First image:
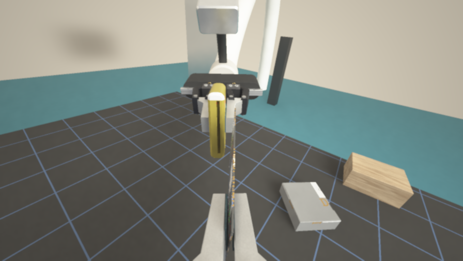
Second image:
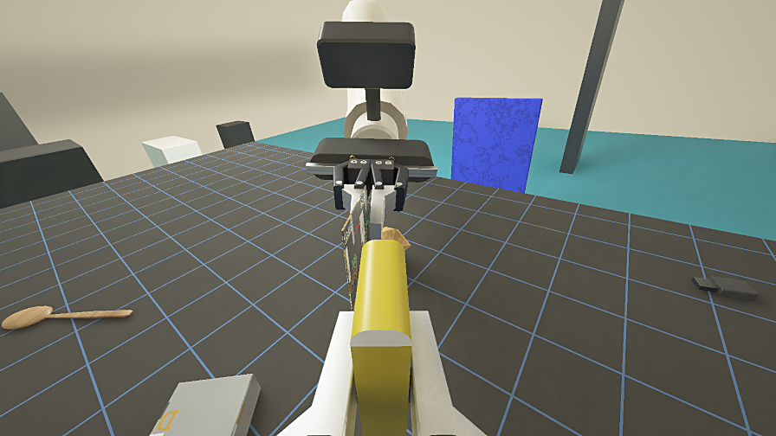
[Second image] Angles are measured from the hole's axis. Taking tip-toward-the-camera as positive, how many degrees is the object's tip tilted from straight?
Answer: 14 degrees

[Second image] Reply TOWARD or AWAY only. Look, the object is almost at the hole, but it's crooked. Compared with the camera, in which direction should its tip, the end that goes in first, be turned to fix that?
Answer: AWAY

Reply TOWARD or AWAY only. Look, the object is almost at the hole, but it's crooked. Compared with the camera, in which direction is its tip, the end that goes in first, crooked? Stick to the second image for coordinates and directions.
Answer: TOWARD

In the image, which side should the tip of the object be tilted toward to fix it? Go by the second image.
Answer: Right

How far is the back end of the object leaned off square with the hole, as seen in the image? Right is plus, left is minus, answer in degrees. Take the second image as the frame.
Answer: 3°

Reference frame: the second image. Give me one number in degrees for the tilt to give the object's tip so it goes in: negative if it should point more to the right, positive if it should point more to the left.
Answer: -3°

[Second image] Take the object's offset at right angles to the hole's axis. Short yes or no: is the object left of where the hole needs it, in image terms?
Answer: Yes
